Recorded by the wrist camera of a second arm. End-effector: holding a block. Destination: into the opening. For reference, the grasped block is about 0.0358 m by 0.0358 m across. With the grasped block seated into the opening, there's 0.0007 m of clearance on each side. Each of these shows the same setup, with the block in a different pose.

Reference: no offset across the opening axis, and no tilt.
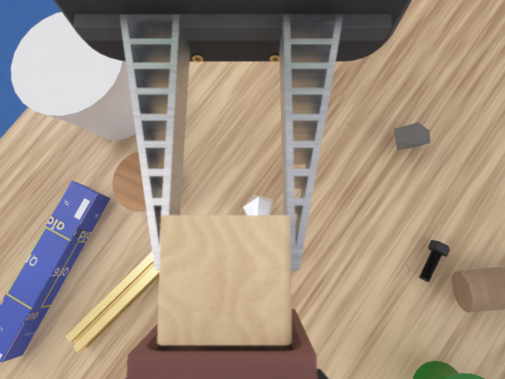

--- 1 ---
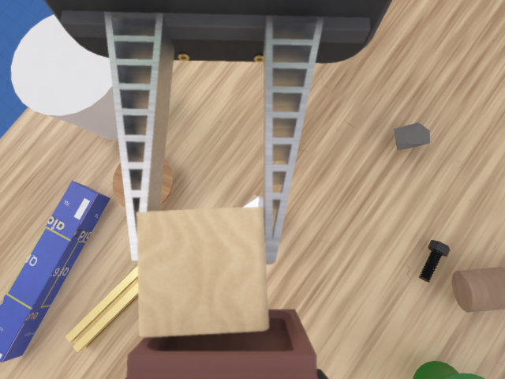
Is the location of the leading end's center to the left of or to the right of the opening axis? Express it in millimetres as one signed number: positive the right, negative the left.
-6
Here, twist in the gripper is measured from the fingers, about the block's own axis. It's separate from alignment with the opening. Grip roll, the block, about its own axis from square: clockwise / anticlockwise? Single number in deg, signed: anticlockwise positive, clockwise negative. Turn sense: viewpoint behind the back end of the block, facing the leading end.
0
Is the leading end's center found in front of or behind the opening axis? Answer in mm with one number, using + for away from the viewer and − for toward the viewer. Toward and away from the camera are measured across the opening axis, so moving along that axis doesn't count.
+4
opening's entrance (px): [228, 327]
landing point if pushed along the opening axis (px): [210, 324]
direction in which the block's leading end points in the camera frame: [0.05, 1.00, -0.08]

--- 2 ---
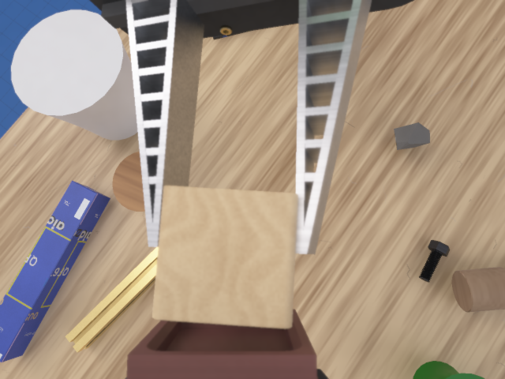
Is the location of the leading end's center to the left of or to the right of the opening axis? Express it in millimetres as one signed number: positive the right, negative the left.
0
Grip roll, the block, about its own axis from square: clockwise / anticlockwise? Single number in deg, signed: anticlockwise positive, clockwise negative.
+17
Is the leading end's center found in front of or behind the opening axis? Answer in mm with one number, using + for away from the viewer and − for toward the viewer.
-5
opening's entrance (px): [228, 327]
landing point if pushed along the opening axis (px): [227, 332]
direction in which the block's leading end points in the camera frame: [-0.06, 0.99, -0.11]

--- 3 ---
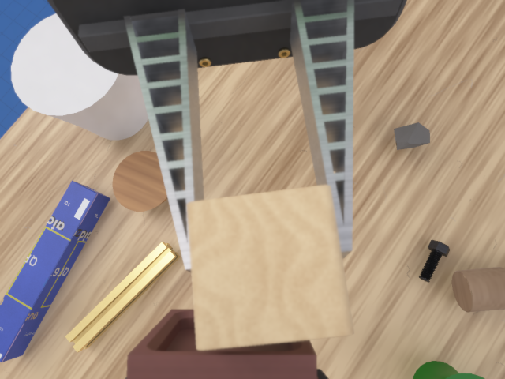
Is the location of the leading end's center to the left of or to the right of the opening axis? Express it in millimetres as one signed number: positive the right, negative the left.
+14
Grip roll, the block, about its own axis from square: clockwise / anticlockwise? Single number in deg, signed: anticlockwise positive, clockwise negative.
-3
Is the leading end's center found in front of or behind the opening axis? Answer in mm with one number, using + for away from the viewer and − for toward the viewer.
-16
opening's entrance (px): [228, 327]
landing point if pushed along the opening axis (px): [276, 344]
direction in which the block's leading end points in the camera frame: [0.11, 0.97, -0.22]

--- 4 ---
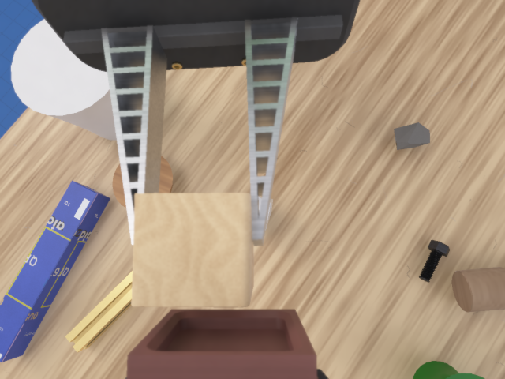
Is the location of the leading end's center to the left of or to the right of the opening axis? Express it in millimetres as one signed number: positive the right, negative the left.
-9
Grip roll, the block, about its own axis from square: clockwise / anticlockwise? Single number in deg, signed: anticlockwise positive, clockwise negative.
0
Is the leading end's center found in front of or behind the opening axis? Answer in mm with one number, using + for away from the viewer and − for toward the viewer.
+13
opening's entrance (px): [228, 327]
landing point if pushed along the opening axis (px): [199, 317]
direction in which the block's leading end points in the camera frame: [0.00, 0.99, -0.10]

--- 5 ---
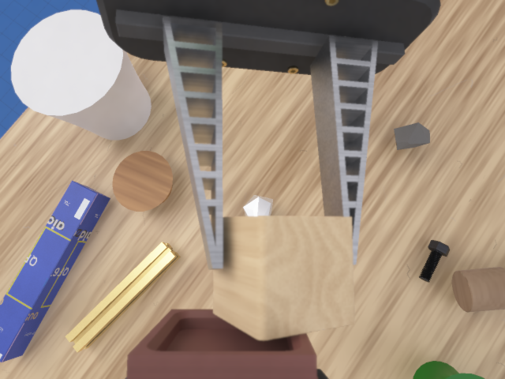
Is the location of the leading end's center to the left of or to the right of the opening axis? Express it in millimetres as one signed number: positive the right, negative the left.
+17
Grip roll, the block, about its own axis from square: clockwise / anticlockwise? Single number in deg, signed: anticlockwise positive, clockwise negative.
+16
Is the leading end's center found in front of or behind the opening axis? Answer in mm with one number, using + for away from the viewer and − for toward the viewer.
+10
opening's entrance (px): [228, 327]
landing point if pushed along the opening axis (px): [280, 318]
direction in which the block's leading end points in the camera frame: [0.00, 0.99, -0.11]

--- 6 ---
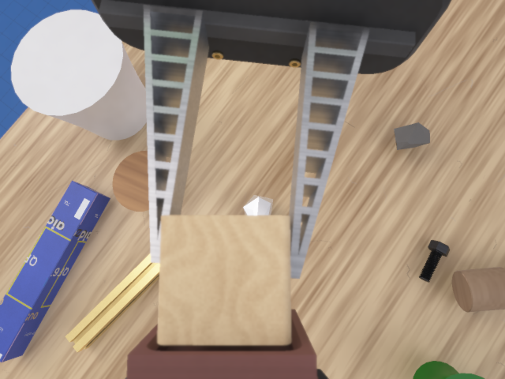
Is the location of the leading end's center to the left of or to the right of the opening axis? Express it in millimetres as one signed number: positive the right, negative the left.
0
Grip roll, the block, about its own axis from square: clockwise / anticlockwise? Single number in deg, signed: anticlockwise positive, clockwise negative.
0
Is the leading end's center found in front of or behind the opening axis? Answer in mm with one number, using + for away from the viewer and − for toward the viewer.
0
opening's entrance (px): [228, 327]
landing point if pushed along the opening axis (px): [228, 327]
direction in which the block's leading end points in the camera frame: [0.00, 0.99, -0.12]

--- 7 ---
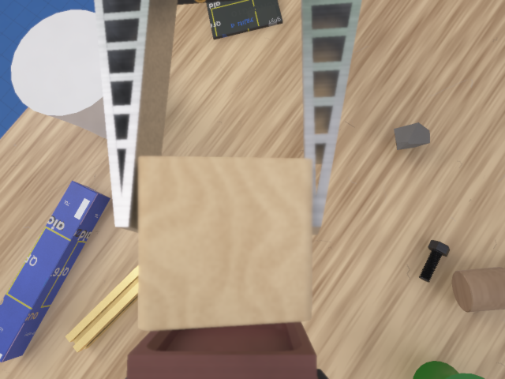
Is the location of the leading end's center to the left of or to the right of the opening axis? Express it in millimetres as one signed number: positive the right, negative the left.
-2
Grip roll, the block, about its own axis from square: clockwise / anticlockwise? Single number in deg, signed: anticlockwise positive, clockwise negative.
+16
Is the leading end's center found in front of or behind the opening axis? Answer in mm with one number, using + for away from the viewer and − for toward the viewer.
-23
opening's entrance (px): [228, 327]
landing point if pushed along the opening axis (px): [222, 354]
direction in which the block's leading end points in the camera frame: [0.00, 1.00, 0.00]
